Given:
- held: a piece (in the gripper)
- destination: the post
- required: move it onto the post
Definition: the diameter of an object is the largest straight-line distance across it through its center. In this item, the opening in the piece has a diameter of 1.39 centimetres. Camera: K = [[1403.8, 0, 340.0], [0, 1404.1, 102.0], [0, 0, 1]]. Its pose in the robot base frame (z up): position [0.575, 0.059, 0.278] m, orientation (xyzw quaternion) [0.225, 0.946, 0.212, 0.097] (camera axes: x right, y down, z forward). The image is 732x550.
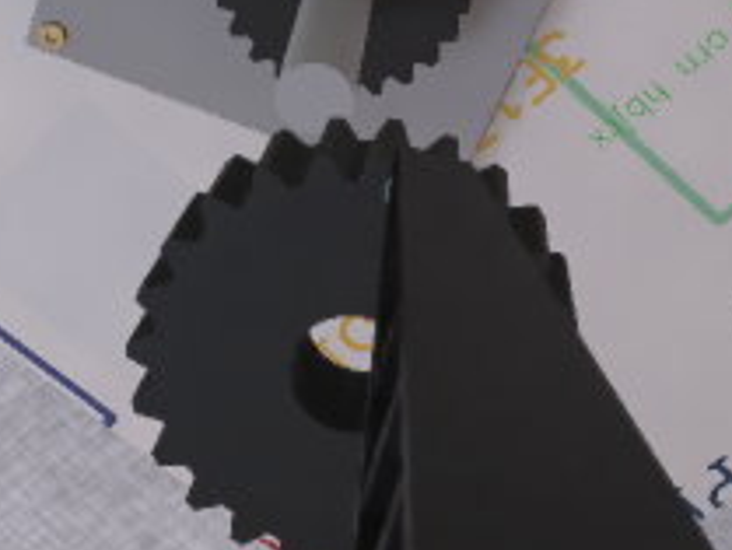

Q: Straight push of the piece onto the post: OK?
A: Not yet. Tilt the piece's back end 3° right and 12° away from the camera, pivoting on its leading end. Move the piece 12.1 mm left and 3.4 mm away from the camera. Then guide it straight on.
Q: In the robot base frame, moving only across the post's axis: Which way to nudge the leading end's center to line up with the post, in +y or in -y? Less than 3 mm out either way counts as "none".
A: -y
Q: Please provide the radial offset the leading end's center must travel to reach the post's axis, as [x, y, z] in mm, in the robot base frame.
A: [11.8, -4.5, 0.0]
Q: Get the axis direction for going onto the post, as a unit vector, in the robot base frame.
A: [0.00, 0.00, -1.00]
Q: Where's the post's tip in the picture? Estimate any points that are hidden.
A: [314, 99]
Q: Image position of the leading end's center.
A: [363, 317]
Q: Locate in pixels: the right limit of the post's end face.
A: [353, 106]
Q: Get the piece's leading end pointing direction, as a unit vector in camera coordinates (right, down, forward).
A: [0.10, -0.25, 0.96]
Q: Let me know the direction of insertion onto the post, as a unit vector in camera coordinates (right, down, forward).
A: [0.09, -0.45, 0.89]
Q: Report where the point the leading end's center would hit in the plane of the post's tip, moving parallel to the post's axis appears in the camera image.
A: [391, 93]
